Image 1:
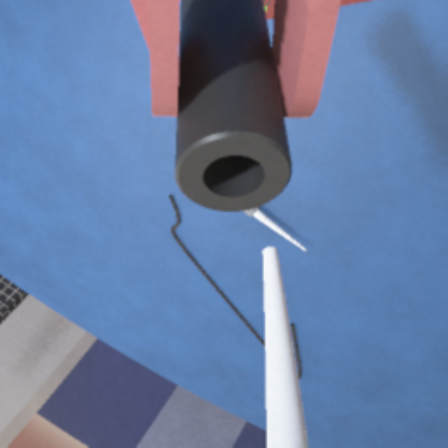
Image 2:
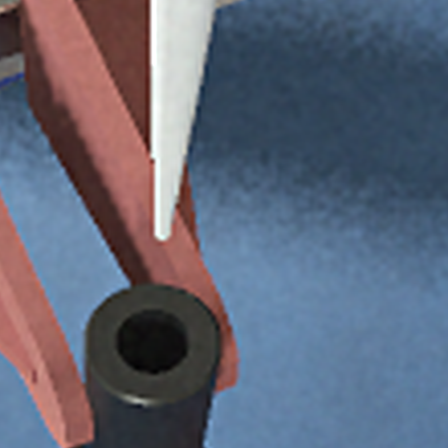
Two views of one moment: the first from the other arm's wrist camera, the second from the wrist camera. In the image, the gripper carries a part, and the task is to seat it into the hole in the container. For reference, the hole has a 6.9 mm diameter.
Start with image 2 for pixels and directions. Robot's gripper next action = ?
Move the part 5.0 mm closer to the camera. Then guide it straight in.
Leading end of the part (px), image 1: (270, 251)
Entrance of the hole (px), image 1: (233, 176)
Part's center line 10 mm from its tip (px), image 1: (279, 348)
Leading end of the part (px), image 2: (162, 234)
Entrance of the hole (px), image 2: (152, 341)
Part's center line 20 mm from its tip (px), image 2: (173, 117)
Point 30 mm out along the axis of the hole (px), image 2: (165, 192)
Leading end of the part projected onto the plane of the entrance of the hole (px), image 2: (157, 295)
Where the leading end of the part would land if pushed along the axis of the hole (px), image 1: (259, 149)
